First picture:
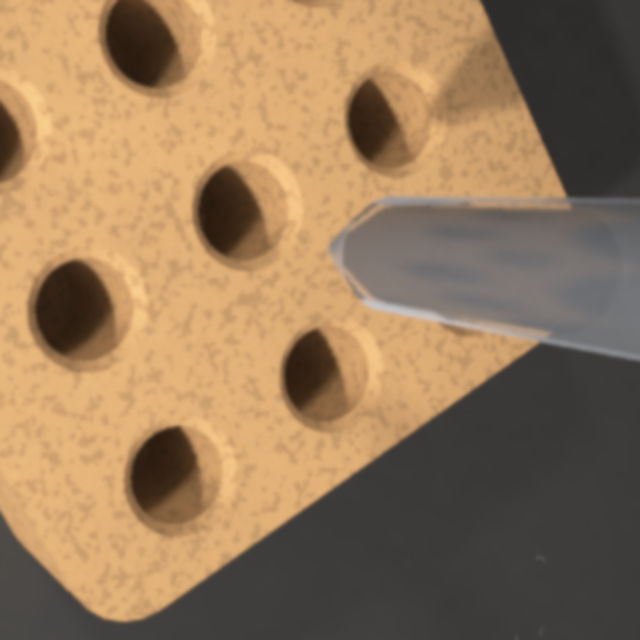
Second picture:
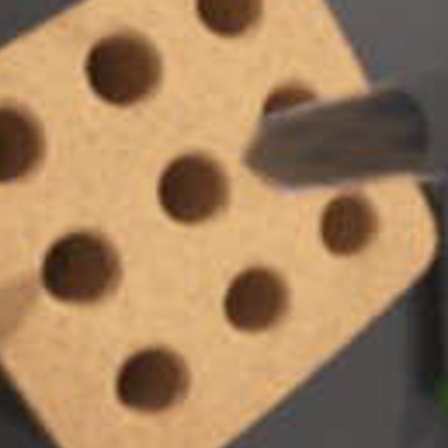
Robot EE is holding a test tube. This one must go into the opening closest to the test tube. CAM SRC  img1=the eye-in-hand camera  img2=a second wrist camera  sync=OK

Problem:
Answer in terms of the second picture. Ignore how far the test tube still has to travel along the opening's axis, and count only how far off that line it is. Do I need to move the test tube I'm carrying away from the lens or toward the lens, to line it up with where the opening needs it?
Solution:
I need to move it away from the lens.
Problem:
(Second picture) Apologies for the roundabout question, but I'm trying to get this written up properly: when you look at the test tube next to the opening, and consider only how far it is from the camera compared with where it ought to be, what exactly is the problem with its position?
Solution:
It's too close to the camera
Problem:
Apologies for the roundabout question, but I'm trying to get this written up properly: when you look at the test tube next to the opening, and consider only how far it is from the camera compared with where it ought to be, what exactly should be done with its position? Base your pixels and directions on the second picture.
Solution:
Move it farther from the camera
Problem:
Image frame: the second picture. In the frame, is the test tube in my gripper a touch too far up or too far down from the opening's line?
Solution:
up
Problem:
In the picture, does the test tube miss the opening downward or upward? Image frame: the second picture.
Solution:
It misses upward in the picture.
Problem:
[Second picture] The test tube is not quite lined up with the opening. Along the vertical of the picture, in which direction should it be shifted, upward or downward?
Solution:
Downward
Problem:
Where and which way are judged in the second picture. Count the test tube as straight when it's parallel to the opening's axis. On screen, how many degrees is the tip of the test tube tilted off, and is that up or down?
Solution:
3.9°, down
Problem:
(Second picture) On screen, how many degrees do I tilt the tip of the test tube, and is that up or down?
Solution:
3.9°, up
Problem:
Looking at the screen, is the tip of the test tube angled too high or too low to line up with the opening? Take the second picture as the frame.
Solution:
Too low
